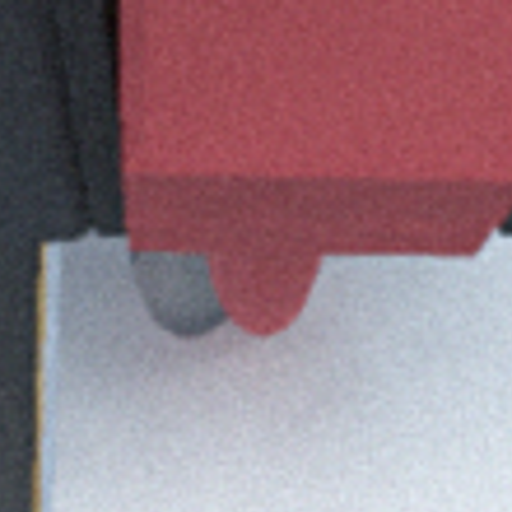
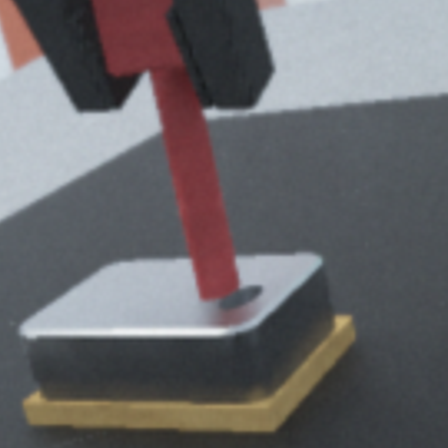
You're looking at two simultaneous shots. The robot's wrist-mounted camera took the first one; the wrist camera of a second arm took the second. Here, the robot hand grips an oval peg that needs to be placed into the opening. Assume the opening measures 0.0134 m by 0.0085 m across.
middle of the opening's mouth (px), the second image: [241, 297]
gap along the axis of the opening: 1.6 mm
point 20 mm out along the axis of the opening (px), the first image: [194, 167]
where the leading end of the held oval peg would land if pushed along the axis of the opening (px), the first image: [261, 248]
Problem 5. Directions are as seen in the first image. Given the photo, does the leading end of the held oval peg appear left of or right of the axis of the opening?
right
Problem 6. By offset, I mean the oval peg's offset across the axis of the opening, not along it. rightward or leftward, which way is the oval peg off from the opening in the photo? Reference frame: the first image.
rightward
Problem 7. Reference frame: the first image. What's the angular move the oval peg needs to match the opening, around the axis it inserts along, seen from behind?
3 degrees clockwise
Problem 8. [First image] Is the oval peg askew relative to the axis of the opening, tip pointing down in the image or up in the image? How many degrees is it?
4° up
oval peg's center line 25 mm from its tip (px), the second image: [196, 180]
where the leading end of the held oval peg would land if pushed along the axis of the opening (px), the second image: [221, 297]
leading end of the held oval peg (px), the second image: [220, 290]
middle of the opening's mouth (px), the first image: [189, 242]
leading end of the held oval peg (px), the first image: [262, 243]
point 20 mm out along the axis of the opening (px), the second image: [219, 210]
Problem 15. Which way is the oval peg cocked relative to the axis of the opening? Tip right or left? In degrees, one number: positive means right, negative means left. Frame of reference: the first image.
0
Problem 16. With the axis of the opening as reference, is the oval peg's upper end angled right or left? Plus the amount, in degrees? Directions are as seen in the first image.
0°
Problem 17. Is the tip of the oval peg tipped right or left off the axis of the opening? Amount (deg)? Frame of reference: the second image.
2° left
